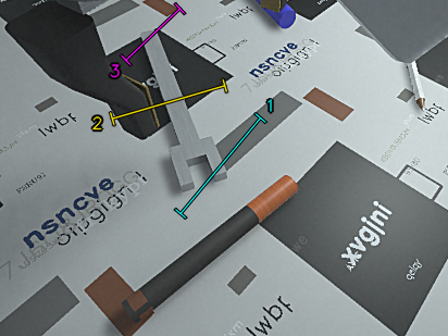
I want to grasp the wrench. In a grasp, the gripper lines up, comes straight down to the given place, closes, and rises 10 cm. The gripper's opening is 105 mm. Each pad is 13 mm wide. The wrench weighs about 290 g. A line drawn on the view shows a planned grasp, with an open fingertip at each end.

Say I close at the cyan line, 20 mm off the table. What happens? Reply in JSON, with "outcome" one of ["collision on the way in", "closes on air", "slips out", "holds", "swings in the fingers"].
{"outcome": "closes on air"}
